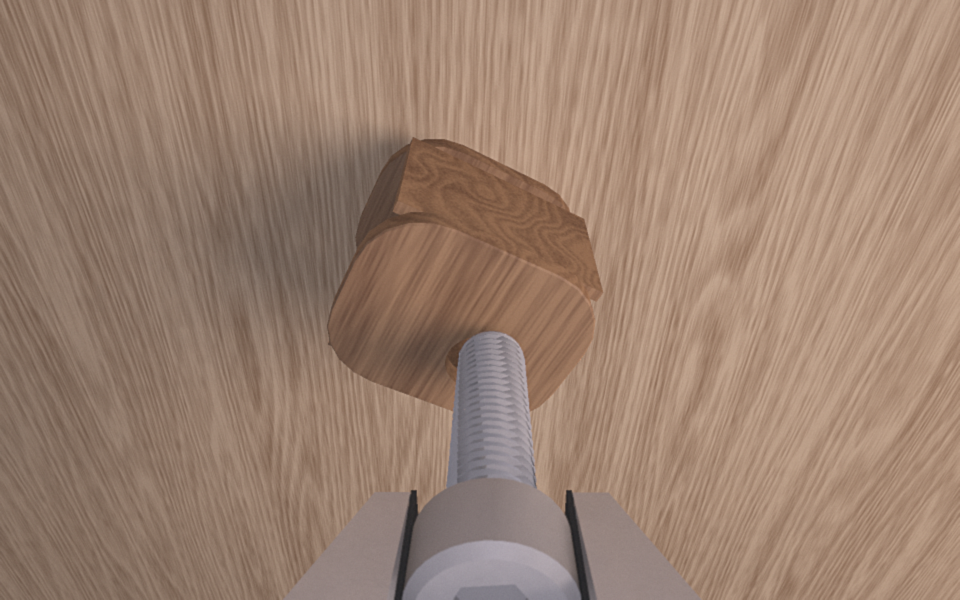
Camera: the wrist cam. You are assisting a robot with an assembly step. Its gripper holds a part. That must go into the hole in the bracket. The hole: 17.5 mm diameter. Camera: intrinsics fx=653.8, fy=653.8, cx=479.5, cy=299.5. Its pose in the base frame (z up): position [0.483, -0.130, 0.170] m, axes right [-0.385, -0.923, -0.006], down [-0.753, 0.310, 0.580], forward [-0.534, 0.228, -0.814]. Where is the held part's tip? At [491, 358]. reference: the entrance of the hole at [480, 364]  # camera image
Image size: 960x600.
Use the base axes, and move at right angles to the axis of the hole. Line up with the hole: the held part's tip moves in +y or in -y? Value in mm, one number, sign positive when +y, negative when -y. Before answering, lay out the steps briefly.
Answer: Move right ≈ -2.7 mm, along [-0.38, -0.93, 0.00]
Move away from the camera ≈ 4.3 mm, along [-0.93, 0.38, 0.00]
y: -2.7 × -0.93 + 4.3 × 0.38 = 4.1 mm
So: 4.1
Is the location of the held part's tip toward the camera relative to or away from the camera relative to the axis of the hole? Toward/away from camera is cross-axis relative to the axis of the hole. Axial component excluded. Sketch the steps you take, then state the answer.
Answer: Tip at [491, 358], hole at [480, 364]
Gap along the axis ≈ 2.9 mm
Pushed straight in, it lands at [491, 351]
Its miss has a component of 13.2 px toward the camera
Scale that way ≈ 3.1 px/mm
Offset = 13.2 / 3.1 = 4.3 mm
So: toward
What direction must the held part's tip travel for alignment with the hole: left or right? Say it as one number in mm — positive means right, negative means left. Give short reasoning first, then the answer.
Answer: Tip at [491, 358], hole at [480, 364]
Gap along the axis ≈ 2.9 mm
Pushed straight in, it lands at [491, 351]
Its miss has a component of 10.9 px right
Scale that way ≈ 4.07 px/mm
Offset = 10.9 / 4.07 = 2.7 mm
So: -2.7
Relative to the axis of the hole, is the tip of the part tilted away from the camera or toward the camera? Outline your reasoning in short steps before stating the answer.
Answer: If it were straight, the part would be seen about 41° from end-on
It's seen about 28° from end-on
Its tail end leans 41 - 28 = 13° toward the camera, so its tip points away from the camera
So: away
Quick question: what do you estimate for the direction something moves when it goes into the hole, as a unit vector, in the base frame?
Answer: [0.00, 0.00, -1.00]
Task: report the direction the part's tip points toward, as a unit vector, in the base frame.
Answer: [-0.20, 0.07, -0.98]
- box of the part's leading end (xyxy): [461, 331, 521, 385]
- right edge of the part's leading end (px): [521, 358]
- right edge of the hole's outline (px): [515, 364]
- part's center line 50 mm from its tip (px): [491, 498]
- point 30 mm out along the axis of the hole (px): [479, 458]
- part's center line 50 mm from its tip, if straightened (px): [493, 542]
